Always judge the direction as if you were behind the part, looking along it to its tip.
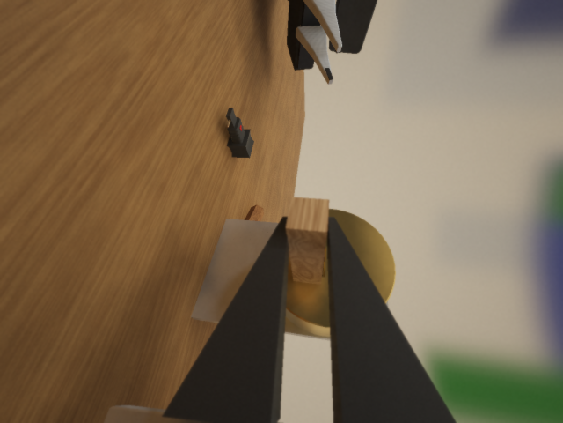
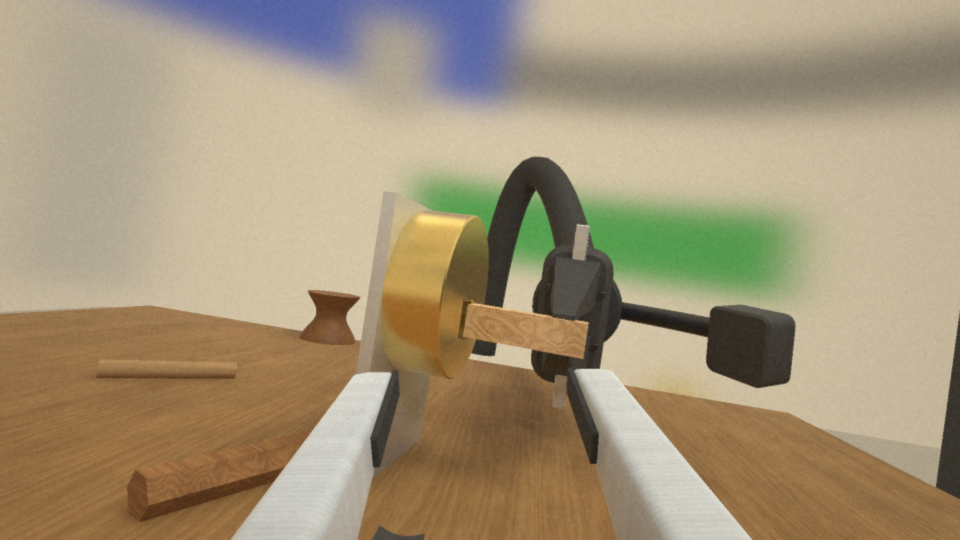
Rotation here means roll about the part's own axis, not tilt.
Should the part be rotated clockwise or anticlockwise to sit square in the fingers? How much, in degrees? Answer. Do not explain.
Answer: anticlockwise, 5°
